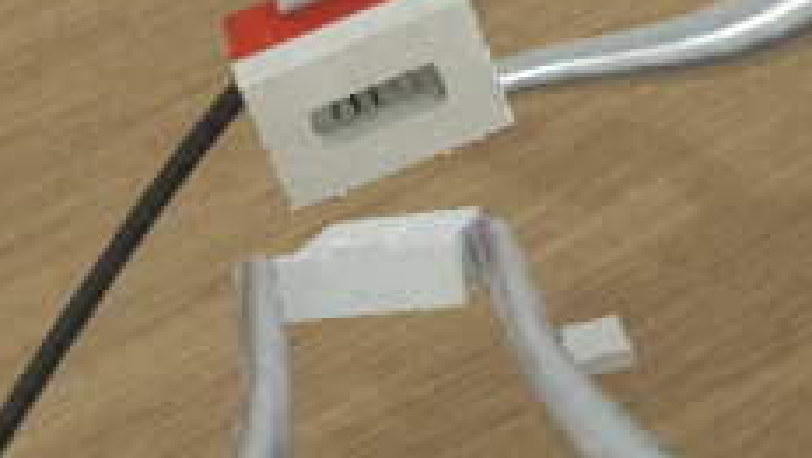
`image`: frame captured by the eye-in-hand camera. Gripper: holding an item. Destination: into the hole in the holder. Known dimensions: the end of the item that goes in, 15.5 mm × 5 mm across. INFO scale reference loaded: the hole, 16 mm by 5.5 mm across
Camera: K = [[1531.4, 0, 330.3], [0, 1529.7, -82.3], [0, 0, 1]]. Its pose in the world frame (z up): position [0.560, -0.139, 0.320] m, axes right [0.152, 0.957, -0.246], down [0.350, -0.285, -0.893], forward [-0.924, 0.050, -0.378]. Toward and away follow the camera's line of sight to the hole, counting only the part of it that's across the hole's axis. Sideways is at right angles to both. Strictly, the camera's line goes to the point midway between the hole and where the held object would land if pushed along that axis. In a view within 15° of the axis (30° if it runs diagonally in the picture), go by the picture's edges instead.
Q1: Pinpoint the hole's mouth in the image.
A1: (379,106)
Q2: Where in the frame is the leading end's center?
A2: (408,239)
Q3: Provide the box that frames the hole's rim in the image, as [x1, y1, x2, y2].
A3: [307, 61, 450, 151]
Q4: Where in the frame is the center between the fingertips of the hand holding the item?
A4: (372,255)
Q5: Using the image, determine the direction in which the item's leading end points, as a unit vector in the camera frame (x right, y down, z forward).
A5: [0.30, -0.06, 0.95]
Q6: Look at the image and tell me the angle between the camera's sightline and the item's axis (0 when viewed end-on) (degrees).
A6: 21
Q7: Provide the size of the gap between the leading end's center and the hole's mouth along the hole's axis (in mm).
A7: 30
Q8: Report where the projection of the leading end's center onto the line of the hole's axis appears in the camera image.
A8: (430,233)
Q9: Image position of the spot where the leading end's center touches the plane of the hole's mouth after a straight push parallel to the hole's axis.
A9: (360,112)
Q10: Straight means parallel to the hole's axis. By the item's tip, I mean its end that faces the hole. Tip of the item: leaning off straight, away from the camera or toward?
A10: Away
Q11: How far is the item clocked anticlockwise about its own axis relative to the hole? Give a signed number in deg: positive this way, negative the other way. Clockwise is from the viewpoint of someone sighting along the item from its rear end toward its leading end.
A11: -8
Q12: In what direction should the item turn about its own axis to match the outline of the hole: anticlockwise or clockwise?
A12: Anticlockwise
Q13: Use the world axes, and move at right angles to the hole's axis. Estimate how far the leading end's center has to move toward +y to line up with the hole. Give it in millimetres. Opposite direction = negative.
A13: 2
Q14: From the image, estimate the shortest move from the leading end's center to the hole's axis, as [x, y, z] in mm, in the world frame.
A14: [0.0, 2.3, 0.0]
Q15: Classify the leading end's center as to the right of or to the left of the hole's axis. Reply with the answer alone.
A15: Left
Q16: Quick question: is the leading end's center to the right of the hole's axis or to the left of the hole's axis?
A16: Left
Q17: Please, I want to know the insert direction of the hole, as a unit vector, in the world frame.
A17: [-1.00, 0.00, -0.07]
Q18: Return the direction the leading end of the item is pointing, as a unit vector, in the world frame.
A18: [-0.85, 0.35, -0.38]
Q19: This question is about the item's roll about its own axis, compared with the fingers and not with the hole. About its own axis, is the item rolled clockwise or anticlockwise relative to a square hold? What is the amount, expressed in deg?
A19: 1 degree anticlockwise
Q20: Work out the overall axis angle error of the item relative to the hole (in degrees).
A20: 29
